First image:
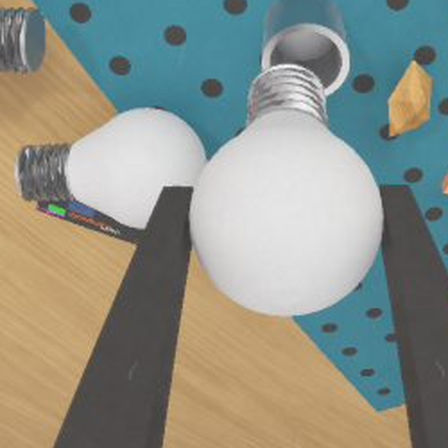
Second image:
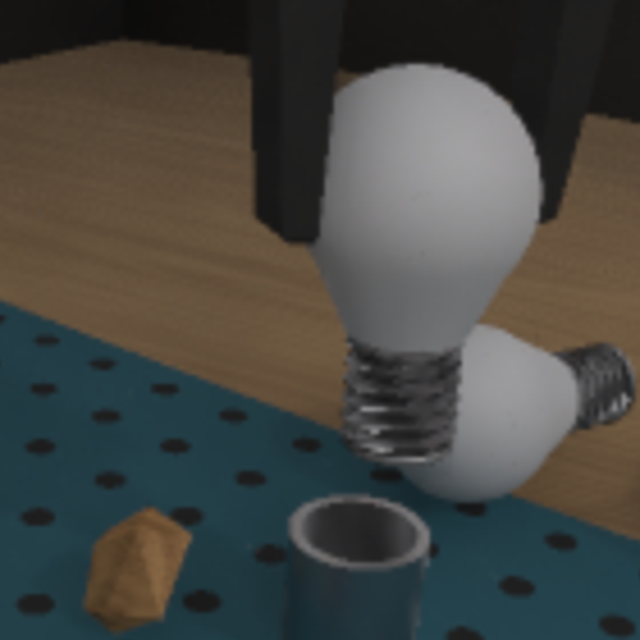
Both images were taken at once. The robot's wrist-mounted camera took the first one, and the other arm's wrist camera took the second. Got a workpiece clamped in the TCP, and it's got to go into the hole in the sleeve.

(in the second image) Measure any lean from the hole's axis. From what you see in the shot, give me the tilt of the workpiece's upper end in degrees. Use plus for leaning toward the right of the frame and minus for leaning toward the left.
-2°
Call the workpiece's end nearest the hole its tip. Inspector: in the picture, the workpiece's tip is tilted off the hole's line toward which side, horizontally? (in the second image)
Right
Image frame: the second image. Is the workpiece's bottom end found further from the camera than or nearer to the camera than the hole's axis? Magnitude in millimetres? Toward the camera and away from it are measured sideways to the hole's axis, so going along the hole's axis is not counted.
Further, 3.6 mm
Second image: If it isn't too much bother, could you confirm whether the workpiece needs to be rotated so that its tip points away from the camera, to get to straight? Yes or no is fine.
Yes
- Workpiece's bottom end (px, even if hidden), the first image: [286, 93]
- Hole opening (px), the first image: [305, 63]
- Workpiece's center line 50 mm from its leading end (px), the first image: [286, 200]
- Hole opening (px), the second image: [359, 530]
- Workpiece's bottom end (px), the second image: [396, 444]
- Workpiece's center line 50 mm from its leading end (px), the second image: [414, 222]
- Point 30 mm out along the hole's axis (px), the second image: [373, 412]
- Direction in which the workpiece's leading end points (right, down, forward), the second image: [-0.05, 0.95, 0.31]
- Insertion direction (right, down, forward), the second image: [-0.08, 0.93, 0.37]
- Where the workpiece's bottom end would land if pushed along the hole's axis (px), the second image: [386, 525]
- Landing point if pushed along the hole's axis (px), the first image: [286, 62]
